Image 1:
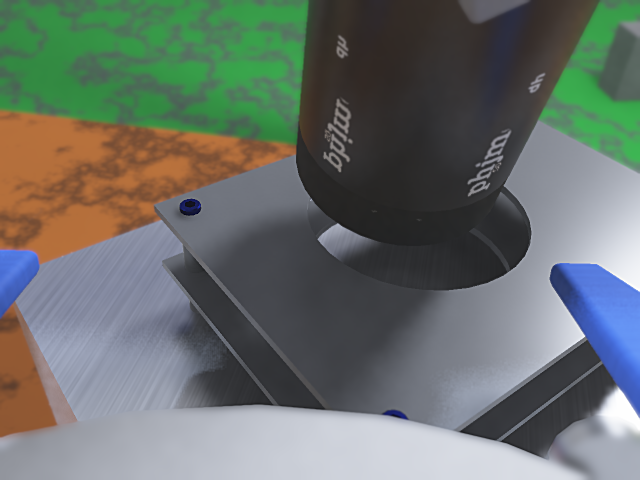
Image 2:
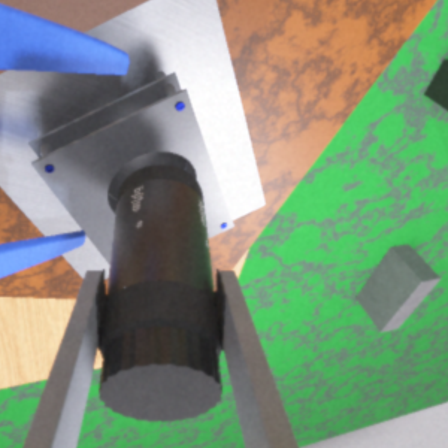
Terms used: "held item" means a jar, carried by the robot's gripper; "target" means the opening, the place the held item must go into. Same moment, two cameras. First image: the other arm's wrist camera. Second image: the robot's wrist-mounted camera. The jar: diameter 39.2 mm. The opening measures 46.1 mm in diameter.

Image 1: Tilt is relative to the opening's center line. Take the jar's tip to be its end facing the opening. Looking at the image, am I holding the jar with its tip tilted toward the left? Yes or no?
Yes
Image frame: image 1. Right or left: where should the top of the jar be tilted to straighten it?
left
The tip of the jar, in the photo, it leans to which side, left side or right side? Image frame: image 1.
left
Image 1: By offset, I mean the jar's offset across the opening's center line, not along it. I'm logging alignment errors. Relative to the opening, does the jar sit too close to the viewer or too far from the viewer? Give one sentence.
It sits too close to the viewer.
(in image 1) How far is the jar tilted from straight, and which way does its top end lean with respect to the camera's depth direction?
16 degrees, top end toward the camera
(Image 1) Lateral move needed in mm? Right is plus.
5.6 mm
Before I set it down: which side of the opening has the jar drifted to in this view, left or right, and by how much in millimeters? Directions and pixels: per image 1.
Left, 5.6 millimeters
